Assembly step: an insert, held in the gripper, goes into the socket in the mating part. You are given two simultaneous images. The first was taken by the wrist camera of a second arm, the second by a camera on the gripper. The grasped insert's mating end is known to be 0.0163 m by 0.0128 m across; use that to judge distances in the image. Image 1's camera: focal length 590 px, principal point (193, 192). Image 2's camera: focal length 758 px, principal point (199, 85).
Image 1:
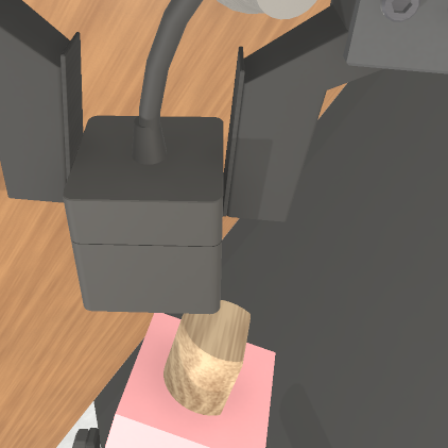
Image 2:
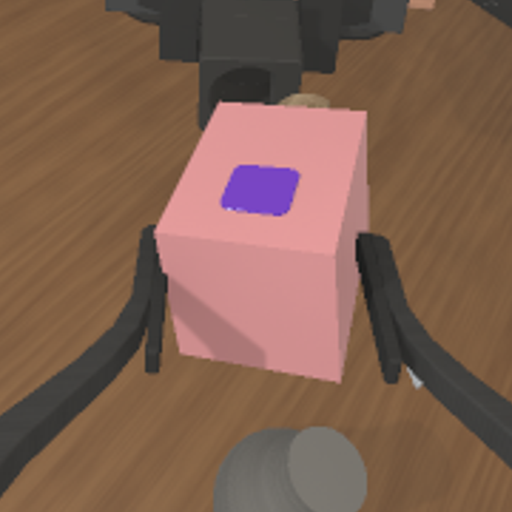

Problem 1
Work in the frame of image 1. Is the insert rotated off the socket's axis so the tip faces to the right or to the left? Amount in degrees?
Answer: right, 16°

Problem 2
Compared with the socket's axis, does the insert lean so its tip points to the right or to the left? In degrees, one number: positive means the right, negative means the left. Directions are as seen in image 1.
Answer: 16

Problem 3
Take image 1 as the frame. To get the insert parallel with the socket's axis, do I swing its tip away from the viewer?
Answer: no

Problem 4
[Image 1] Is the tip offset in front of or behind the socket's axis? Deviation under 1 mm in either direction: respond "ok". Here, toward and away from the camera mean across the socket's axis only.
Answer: in front

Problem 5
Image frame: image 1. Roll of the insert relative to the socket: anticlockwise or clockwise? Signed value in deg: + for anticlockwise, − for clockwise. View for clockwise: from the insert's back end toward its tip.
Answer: 10
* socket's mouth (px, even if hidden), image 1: (157, 264)
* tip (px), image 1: (224, 328)
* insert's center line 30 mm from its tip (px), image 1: (183, 428)
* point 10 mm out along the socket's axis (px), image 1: (159, 301)
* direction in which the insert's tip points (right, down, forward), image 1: [0.26, -0.82, -0.51]
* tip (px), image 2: (309, 124)
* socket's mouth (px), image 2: (248, 98)
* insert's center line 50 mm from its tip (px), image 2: (251, 304)
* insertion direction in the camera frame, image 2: [0.04, -0.67, 0.74]
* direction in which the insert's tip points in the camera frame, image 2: [0.30, -0.54, 0.79]
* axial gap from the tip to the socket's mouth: 12 mm
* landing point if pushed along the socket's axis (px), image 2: (305, 85)
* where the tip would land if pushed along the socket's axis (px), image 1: (225, 283)

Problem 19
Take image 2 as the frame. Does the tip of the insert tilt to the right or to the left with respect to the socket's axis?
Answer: right
